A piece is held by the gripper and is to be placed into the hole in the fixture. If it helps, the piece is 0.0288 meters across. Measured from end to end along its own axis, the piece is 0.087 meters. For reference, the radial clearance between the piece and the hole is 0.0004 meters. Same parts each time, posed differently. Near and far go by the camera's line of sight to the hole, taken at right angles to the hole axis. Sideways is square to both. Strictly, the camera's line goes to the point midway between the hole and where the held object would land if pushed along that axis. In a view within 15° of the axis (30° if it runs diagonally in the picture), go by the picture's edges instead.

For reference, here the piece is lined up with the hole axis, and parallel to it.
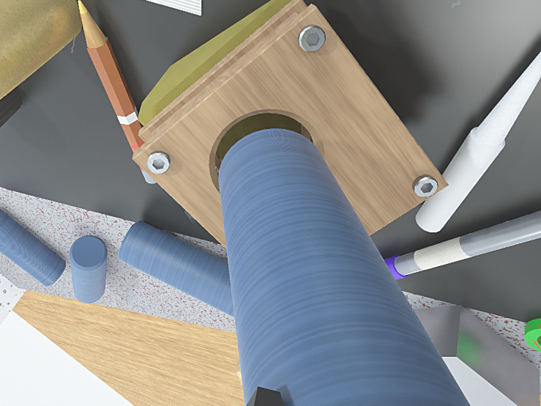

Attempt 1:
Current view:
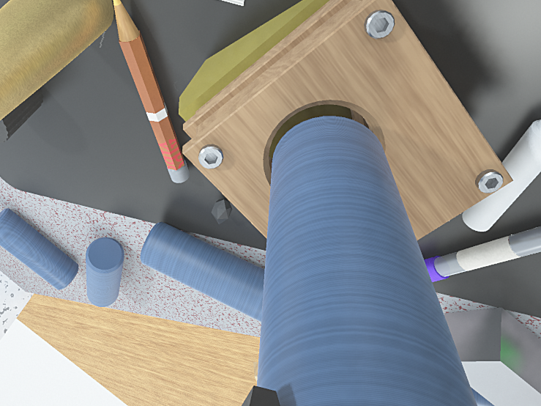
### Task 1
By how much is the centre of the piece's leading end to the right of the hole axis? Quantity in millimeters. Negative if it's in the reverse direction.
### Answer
0.1
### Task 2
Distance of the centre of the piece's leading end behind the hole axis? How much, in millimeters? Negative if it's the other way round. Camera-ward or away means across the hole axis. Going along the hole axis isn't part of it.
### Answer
-0.1
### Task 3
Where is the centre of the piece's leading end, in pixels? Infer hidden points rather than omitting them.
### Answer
(326, 161)
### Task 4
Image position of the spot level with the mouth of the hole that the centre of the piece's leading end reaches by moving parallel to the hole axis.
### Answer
(324, 157)

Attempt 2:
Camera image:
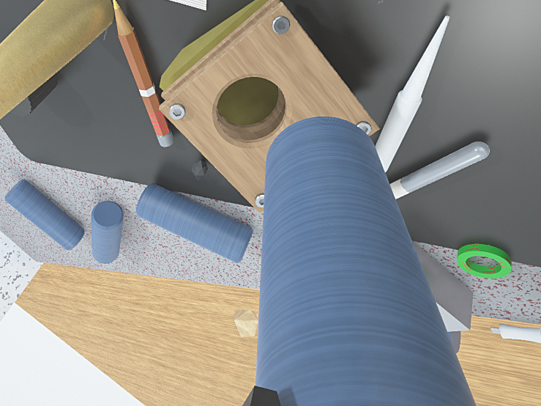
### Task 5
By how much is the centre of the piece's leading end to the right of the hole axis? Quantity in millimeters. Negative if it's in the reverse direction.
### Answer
13.6
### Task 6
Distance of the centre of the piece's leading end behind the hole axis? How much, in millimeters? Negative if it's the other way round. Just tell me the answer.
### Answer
-6.7
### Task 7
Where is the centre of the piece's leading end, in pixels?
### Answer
(319, 161)
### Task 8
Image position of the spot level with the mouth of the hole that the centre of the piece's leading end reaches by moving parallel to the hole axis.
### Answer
(276, 84)

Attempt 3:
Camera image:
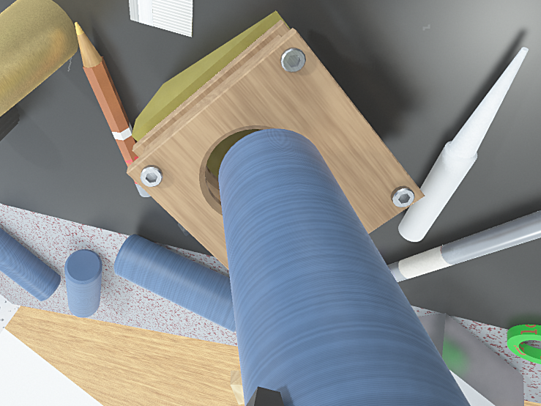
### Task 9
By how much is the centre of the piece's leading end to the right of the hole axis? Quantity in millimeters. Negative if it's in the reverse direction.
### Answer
4.8
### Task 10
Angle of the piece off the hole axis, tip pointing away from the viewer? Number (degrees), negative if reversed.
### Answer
-1.4
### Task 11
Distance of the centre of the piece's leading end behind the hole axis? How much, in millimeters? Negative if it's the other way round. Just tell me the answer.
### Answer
-5.6
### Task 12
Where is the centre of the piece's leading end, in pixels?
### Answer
(270, 173)
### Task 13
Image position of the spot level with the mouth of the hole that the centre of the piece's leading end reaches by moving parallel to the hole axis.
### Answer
(263, 155)

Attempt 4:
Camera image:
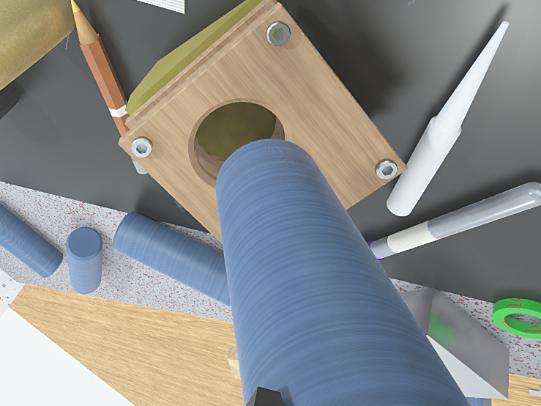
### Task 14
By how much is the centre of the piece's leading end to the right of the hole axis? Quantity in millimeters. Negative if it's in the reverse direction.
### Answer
4.5
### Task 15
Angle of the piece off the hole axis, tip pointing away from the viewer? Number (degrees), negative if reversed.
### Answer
2.2
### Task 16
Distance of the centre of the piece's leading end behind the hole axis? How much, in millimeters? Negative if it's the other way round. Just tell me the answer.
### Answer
3.3
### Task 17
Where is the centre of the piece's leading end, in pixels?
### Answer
(266, 184)
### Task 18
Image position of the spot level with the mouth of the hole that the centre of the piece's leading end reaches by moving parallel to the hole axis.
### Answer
(257, 153)

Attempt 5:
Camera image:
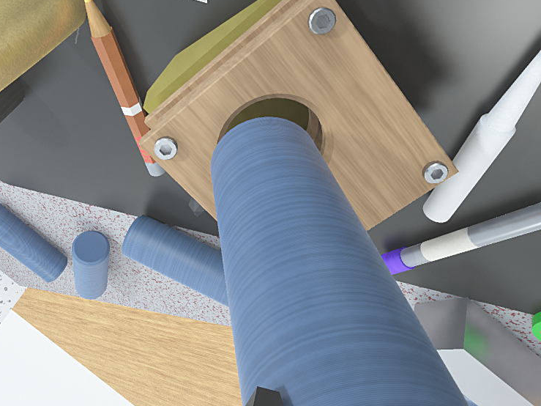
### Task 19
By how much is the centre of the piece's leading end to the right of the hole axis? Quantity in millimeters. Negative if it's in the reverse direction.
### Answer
-4.4
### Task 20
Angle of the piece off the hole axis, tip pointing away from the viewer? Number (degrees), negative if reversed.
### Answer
-3.2
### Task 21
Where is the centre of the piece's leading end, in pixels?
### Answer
(262, 162)
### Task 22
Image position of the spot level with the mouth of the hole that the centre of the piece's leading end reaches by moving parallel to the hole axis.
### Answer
(259, 151)

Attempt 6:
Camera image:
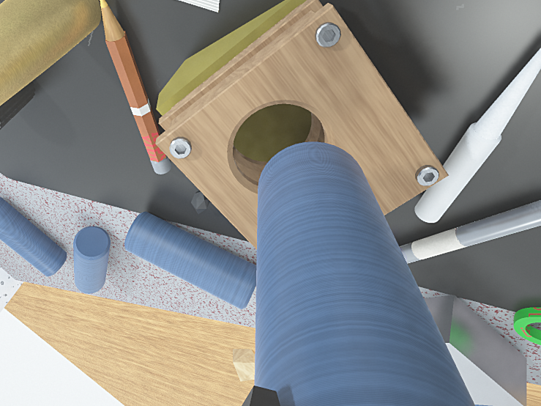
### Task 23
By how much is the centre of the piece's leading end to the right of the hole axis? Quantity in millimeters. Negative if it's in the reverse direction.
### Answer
3.3
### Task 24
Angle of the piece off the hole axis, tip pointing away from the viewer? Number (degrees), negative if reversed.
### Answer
6.4
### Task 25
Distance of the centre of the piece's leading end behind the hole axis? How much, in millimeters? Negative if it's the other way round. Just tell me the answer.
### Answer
5.0
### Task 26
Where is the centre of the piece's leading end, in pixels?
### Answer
(310, 187)
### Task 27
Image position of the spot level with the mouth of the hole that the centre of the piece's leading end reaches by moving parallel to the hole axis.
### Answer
(296, 159)

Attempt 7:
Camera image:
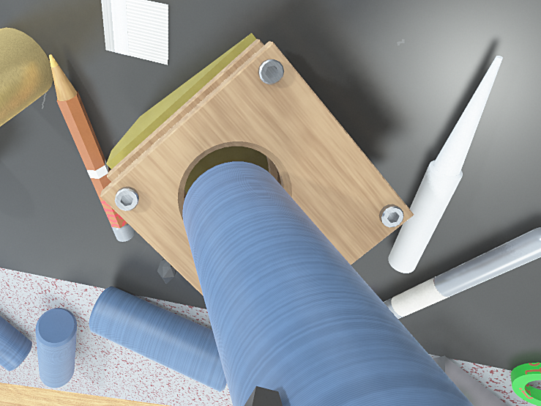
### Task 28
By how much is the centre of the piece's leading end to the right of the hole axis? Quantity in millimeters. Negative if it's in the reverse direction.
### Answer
-1.9
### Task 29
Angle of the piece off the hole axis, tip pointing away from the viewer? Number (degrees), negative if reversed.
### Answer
-3.1
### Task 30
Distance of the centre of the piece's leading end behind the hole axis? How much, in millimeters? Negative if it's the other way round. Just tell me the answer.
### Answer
1.0
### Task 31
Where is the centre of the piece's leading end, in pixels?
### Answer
(232, 207)
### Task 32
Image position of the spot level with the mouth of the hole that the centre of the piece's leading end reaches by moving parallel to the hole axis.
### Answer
(230, 202)
